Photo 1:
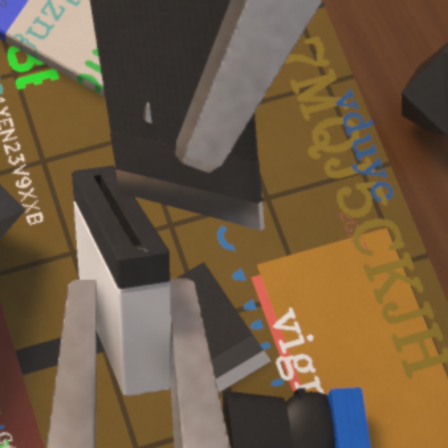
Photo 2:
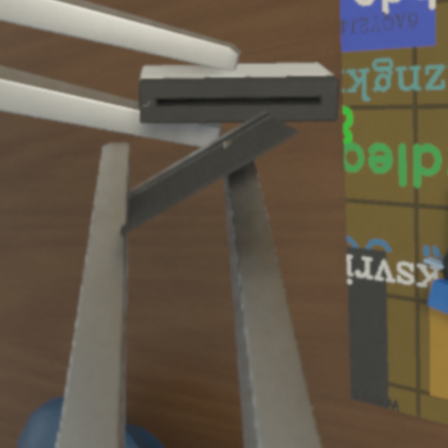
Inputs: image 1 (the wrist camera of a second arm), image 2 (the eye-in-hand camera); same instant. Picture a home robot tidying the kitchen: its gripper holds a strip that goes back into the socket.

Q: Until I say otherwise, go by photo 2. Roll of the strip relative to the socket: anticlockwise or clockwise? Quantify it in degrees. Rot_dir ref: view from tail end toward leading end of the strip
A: 30.0° anticlockwise
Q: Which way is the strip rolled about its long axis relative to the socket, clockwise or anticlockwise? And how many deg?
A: 30.0° anticlockwise
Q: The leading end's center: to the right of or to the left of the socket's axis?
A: Left
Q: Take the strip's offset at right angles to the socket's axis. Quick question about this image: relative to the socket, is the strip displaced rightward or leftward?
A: It's displaced leftward.
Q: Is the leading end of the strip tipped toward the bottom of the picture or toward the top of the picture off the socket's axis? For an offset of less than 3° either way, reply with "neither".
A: Down
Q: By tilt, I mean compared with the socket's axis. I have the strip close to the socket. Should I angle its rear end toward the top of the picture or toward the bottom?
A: Bottom
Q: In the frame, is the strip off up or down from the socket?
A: down
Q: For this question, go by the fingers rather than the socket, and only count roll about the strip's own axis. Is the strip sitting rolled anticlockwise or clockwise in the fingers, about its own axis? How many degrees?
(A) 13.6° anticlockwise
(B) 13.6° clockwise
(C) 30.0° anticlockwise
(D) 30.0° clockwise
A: C
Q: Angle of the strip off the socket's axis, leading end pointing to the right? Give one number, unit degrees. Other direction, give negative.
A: -1.0
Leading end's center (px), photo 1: (186, 209)
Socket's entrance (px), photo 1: (115, 206)
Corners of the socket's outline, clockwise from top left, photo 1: (93, 174), (100, 173), (142, 243), (133, 245)
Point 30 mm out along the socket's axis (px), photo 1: (106, 5)
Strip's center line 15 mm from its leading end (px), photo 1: (174, 111)
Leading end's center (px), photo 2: (195, 153)
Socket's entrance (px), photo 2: (238, 101)
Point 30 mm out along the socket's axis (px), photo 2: (252, 134)
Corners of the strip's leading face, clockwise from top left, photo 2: (128, 190), (261, 112), (264, 115), (130, 193)
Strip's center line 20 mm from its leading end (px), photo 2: (201, 167)
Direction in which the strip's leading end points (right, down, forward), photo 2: [0.05, -0.21, 0.98]
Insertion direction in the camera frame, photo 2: [0.07, -0.31, 0.95]
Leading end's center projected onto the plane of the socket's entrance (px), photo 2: (195, 152)
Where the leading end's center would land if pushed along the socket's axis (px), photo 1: (186, 216)
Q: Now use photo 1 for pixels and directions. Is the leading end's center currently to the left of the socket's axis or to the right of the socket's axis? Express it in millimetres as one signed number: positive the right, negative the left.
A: 10.7
